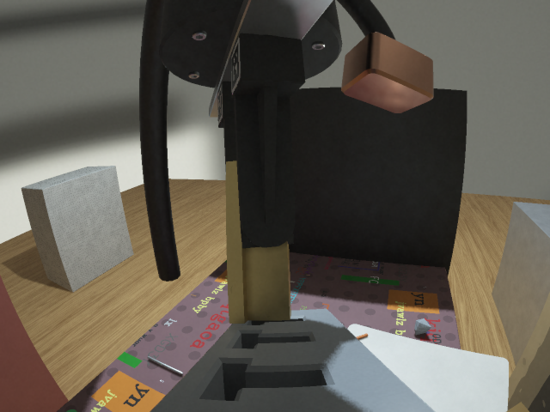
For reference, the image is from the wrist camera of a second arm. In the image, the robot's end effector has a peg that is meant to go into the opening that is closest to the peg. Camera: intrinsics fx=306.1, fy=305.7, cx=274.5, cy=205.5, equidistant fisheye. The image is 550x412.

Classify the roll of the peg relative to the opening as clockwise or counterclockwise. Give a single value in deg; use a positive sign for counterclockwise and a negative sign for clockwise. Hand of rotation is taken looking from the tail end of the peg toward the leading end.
-5
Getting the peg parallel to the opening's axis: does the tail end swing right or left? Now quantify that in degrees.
0°
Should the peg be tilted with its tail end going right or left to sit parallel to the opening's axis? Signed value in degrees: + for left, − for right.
0
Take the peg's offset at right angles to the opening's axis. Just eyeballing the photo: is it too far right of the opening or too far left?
It's too far left.
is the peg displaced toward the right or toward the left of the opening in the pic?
toward the left
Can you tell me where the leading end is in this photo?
x=262, y=317
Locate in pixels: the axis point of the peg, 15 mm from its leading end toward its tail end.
x=261, y=277
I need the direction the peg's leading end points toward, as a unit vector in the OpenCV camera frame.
[0.03, 0.99, -0.17]
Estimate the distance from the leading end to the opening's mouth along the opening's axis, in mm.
0.9
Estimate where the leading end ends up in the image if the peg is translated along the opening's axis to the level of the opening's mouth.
x=263, y=320
